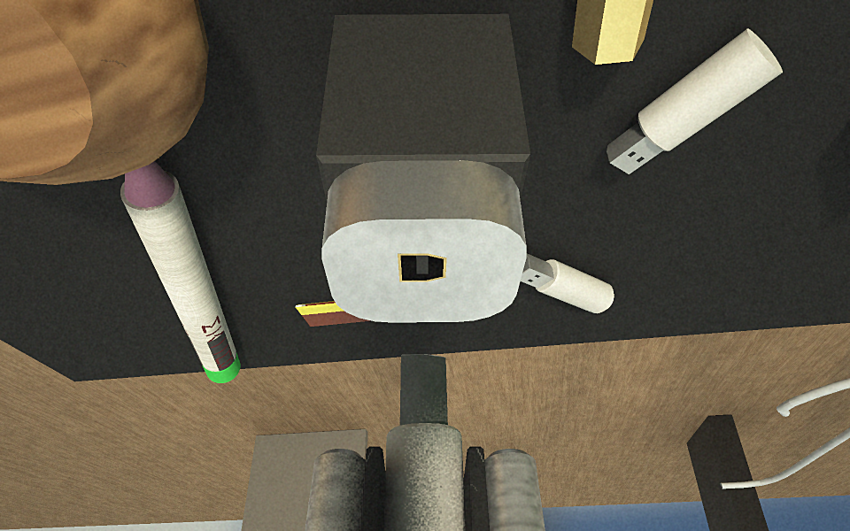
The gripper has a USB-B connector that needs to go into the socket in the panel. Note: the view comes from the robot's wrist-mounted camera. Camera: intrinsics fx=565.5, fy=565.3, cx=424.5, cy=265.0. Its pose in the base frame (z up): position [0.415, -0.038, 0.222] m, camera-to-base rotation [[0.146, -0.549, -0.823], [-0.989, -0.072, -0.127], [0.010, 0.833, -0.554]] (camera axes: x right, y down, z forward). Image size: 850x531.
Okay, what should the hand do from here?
It's lined up and straight, so slide it straight in.
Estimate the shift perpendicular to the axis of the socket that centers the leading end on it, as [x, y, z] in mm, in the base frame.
[0.2, 0.1, 0.0]
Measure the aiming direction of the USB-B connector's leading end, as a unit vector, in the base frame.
[0.01, 0.00, -1.00]
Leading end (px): (423, 363)
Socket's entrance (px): (422, 268)
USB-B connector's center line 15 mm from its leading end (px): (424, 454)
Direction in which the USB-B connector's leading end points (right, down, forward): [-0.01, -0.84, 0.55]
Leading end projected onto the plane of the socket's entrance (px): (422, 268)
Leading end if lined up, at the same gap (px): (423, 363)
